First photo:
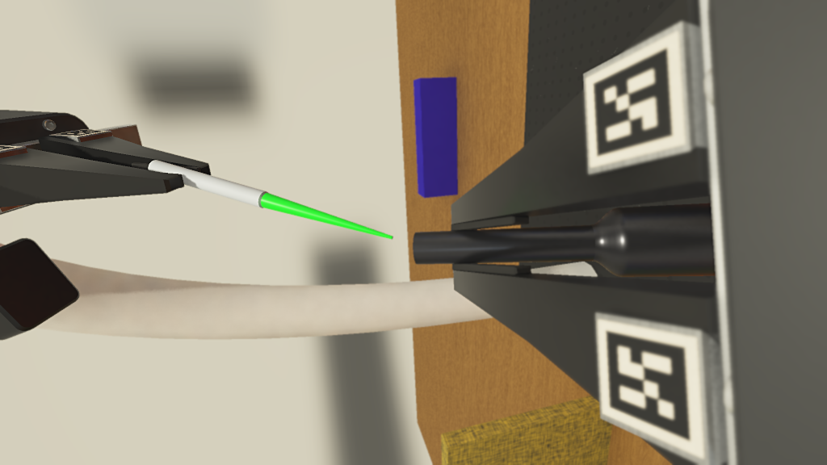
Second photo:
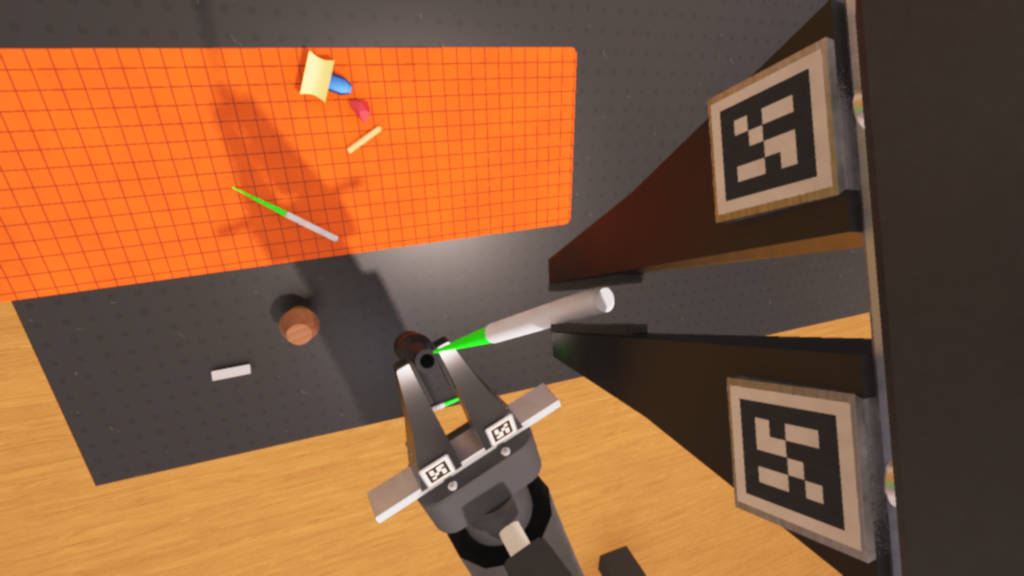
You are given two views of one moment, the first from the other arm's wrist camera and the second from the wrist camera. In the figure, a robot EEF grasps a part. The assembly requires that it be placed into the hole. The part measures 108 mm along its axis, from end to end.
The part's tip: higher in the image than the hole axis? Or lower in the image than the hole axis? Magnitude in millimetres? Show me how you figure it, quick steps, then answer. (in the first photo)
Tip at (392, 237), hole at (416, 248)
Gap along the axis ≈ 9.0 mm
Pushed straight in, it lands at (418, 236)
Its miss has a component of 11.4 px up in the image
Scale that way ≈ 3.03 px/mm
Offset = 11.4 / 3.03 = 3.8 mm
=> higher, 3.8 mm
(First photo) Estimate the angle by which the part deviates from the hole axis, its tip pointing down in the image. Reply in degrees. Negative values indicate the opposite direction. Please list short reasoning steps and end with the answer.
Tip at (392, 237)
50 mm back along its center line: (270, 201)
If it were straight, that would be at (262, 242)
The difference has a component of 40.9 px up in the image
At about 2.69 px/mm, that's 40.9 / 2.69 = 15.2 mm
Its rear end leans asin(15.2 / 50) = 18° that way, so its tip points down in the image
=> 18
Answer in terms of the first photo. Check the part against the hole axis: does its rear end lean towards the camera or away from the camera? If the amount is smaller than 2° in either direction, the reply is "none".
away
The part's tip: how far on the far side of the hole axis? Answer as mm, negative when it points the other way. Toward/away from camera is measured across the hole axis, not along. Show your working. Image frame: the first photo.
Tip at (392, 237), hole at (416, 248)
Gap along the axis ≈ 9.0 mm
Pushed straight in, it lands at (418, 236)
Its miss has a component of 2.2 px away from the camera
Scale that way ≈ 0.65 px/mm
Offset = 2.2 / 0.65 = 3.4 mm
=> 3.4
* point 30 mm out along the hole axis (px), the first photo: (331, 250)
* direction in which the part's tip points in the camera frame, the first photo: [0.93, 0.27, -0.26]
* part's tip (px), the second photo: (434, 351)
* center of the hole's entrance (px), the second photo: (427, 361)
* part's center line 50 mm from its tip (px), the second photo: (489, 334)
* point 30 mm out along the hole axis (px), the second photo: (435, 368)
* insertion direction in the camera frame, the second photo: [-0.28, 0.06, 0.96]
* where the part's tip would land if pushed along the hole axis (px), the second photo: (431, 350)
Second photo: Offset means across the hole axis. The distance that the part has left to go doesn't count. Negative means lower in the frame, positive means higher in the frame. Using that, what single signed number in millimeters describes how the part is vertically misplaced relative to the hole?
+4.7 mm
